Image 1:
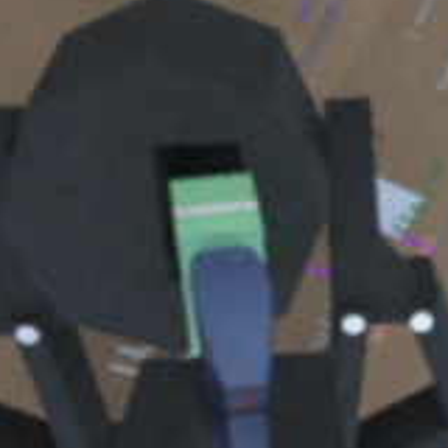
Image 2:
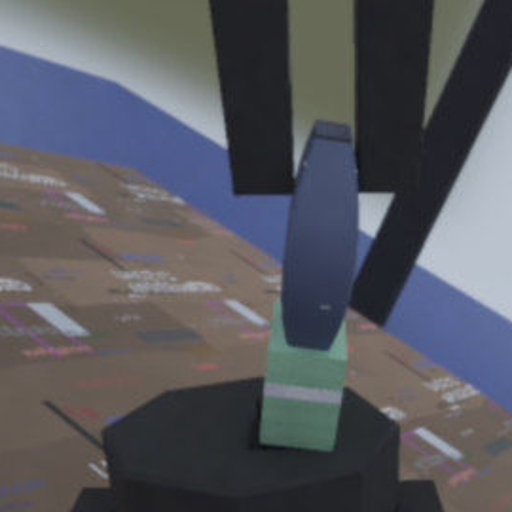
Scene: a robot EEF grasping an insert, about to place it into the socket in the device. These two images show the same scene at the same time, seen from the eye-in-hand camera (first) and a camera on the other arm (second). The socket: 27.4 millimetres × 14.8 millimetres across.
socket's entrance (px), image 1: (203,214)
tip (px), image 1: (216,236)
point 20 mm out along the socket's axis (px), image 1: (194,266)
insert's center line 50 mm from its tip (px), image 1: (246,412)
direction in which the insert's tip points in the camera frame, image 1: [-0.20, -0.63, 0.75]
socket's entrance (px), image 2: (287,421)
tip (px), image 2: (297,416)
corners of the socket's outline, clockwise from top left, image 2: (256,398), (322,397), (323,446), (247,448)
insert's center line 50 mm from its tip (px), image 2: (330,155)
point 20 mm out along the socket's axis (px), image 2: (282,327)
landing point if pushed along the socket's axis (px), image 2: (298,427)
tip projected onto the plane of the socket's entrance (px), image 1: (217,230)
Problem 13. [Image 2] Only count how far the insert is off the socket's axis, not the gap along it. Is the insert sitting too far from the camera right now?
No
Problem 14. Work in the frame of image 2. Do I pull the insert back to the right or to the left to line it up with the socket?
left
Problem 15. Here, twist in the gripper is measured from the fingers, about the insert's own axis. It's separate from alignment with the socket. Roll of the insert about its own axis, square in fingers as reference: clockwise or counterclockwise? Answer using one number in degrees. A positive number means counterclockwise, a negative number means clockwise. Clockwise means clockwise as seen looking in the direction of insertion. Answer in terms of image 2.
0
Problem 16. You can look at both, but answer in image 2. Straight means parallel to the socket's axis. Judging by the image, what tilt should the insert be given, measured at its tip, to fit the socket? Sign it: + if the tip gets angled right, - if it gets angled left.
8°
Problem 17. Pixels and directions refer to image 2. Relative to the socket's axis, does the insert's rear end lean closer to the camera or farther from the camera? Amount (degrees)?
closer, 6 degrees
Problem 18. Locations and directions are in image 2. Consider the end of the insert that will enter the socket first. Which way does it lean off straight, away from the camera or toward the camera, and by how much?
Away from the camera, 6°
